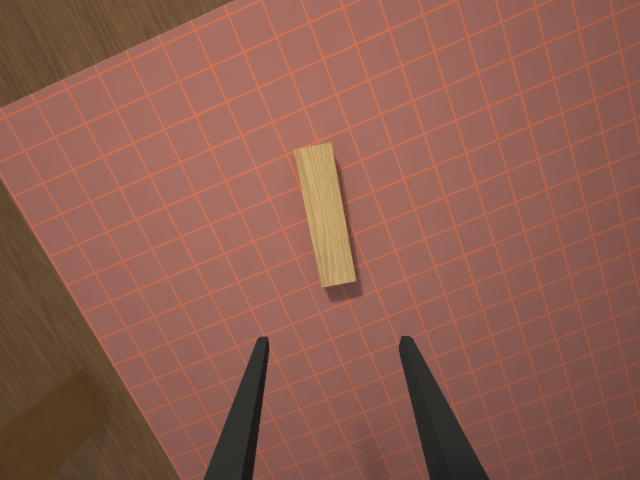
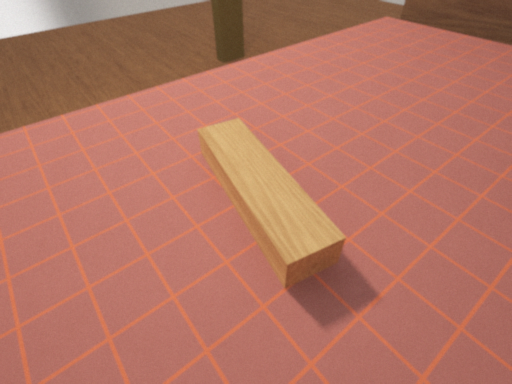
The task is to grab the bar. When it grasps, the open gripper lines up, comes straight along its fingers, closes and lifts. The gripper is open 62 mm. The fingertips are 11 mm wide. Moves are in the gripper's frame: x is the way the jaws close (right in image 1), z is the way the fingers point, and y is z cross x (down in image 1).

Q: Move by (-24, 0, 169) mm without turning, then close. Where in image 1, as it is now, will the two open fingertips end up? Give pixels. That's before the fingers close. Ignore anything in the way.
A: (267, 190) and (332, 190)

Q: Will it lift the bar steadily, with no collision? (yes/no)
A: no
